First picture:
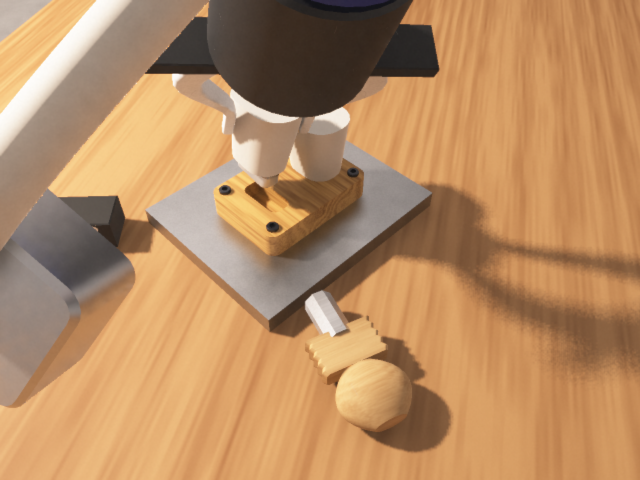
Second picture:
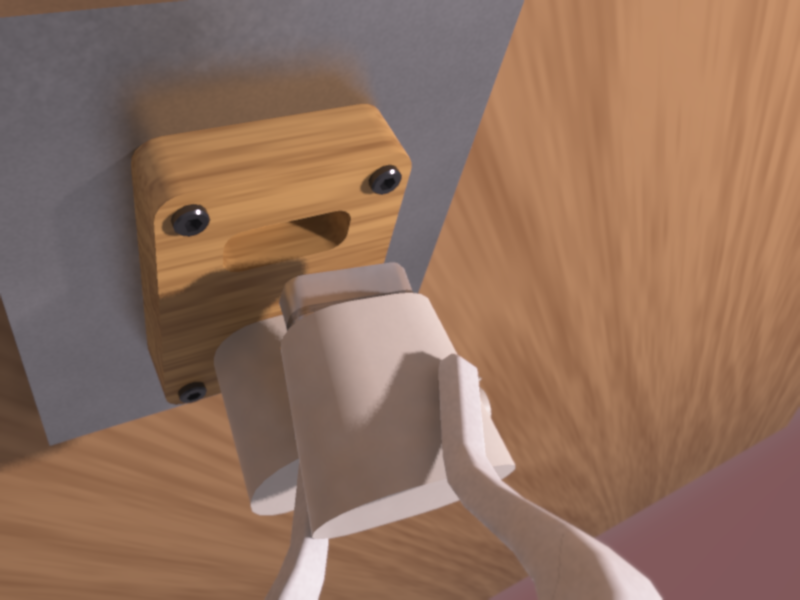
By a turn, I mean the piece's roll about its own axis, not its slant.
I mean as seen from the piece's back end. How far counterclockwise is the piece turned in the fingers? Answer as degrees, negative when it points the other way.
30.1
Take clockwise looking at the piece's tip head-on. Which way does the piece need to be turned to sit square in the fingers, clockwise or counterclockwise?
counterclockwise
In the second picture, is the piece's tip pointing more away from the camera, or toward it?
away
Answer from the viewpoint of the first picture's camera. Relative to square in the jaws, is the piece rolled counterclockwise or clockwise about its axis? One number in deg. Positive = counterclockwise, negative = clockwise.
30.1
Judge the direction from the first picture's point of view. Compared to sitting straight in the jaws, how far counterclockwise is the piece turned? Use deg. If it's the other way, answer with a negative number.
30.1
